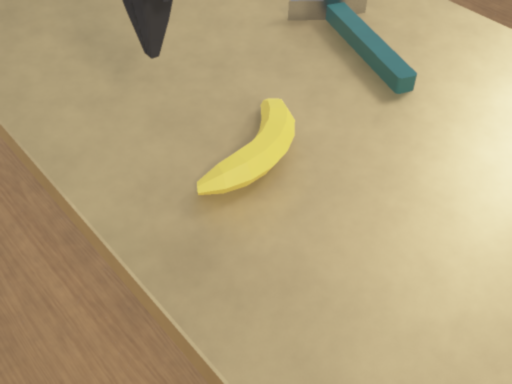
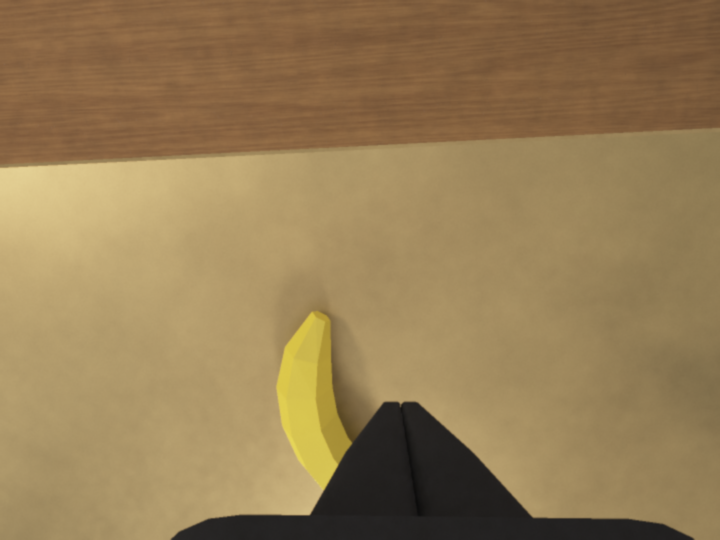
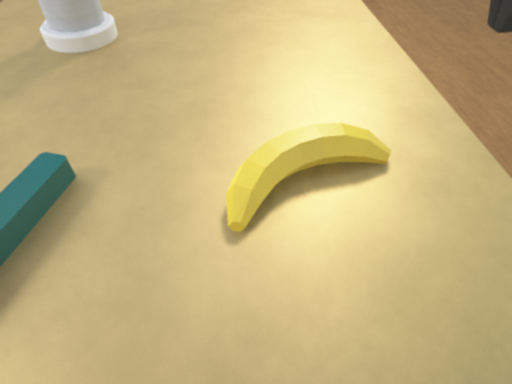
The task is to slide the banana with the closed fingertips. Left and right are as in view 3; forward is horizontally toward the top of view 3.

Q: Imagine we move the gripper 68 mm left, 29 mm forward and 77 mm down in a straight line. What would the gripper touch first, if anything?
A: Nothing
